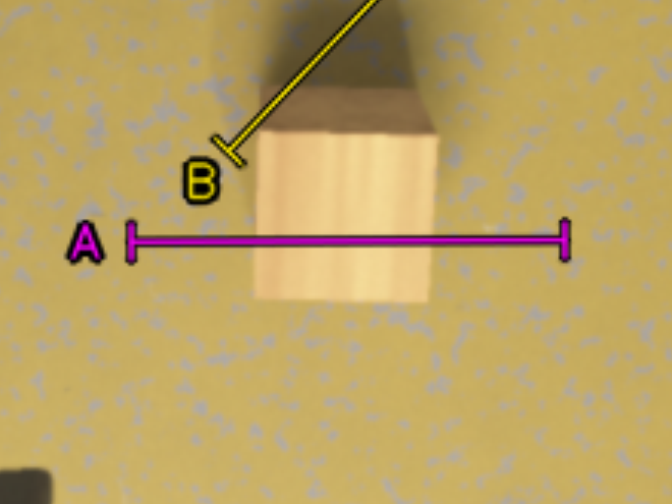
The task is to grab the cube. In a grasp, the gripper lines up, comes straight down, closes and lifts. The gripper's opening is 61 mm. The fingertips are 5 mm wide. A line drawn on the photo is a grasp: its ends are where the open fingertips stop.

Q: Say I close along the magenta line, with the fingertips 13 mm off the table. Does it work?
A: Yes
